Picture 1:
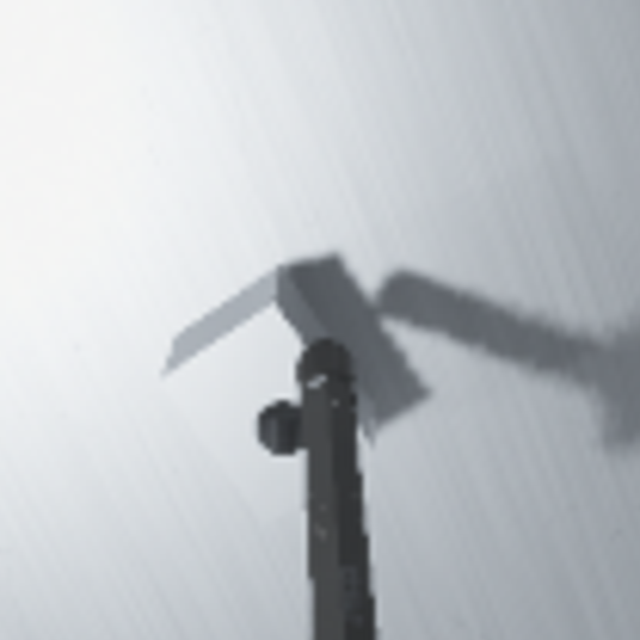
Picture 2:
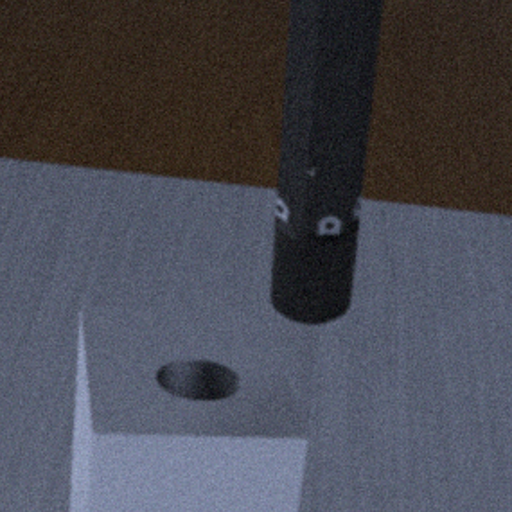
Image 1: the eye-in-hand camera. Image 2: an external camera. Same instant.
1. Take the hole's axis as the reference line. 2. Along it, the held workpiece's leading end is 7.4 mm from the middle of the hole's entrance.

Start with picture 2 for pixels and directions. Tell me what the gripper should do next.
Tilt the held workpiece's back end 3 degrees right and 12 degrees to the far side, pivoting on its leading end. Shift the held workpiece 13.0 mm left and 10.1 mm to the near side. Then guide it straight in.
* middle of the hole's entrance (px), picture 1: [283, 428]
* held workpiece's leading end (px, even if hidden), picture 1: [325, 363]
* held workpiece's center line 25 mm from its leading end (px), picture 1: [329, 431]
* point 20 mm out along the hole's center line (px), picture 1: [280, 461]
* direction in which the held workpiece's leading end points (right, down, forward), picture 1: [-0.05, -0.64, 0.77]
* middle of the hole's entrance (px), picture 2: [198, 379]
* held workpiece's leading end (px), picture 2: [309, 304]
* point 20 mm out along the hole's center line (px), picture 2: [213, 233]
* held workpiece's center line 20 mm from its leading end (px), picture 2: [321, 171]
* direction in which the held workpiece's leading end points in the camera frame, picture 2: [-0.02, 0.71, 0.70]
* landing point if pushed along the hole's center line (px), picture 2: [302, 355]
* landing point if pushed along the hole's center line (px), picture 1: [325, 352]

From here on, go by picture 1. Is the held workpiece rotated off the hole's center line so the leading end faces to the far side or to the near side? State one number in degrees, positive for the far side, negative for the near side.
-12

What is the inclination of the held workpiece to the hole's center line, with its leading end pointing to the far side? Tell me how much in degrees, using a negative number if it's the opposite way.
-12
